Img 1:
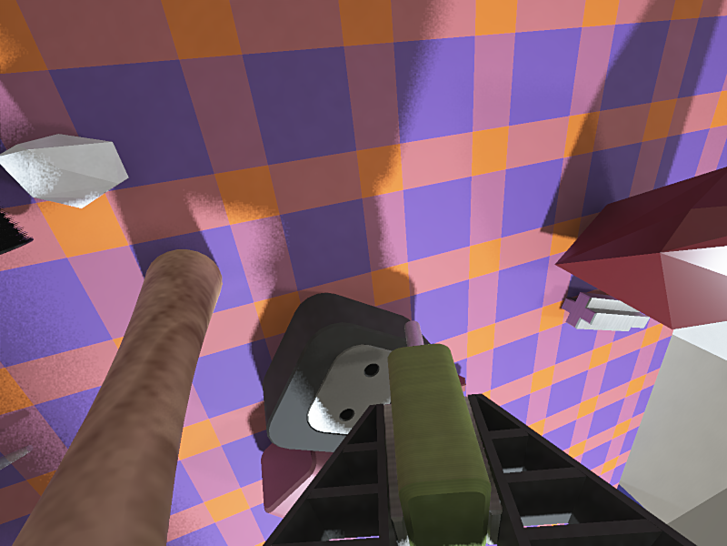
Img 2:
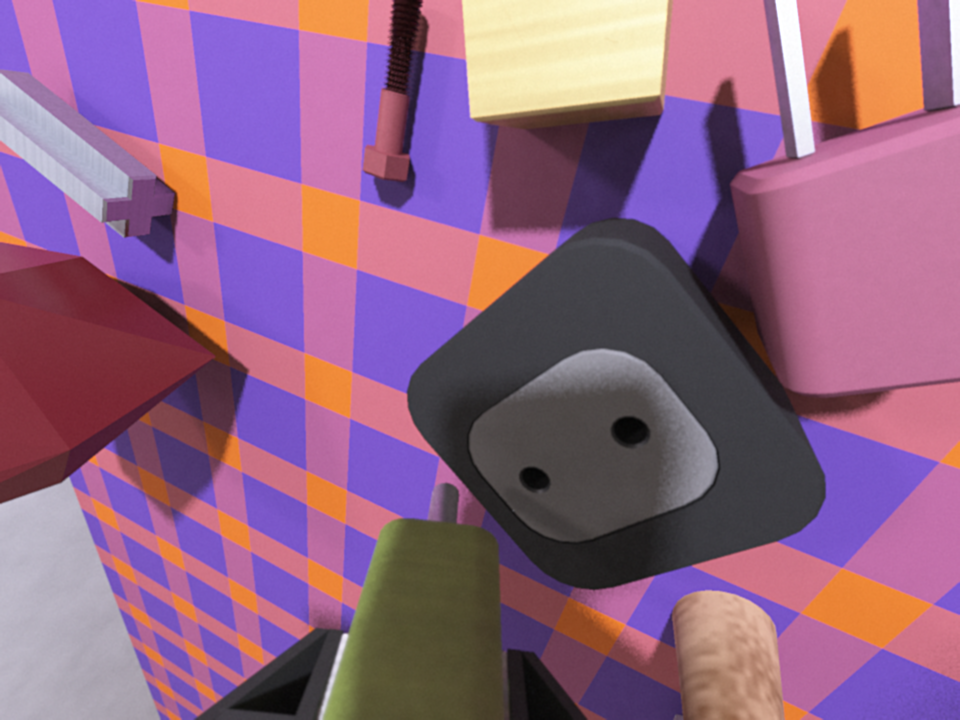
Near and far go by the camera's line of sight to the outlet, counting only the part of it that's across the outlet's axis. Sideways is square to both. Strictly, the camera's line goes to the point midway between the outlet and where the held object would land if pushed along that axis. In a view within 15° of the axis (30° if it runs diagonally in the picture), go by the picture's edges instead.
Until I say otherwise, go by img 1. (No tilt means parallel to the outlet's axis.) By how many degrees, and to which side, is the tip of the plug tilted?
21° to the right
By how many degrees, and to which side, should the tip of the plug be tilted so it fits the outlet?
21° to the left
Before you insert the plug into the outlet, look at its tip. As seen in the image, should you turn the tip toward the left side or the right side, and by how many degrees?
The left side, 21 degrees
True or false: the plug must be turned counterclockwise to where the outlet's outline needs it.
False
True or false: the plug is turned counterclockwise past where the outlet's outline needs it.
True
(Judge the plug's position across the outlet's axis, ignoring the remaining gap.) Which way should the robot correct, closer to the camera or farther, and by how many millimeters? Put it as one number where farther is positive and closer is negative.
+13 mm
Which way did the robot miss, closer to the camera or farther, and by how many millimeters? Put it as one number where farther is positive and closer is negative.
-13 mm
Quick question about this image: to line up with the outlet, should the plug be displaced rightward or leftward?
It should be displaced leftward.
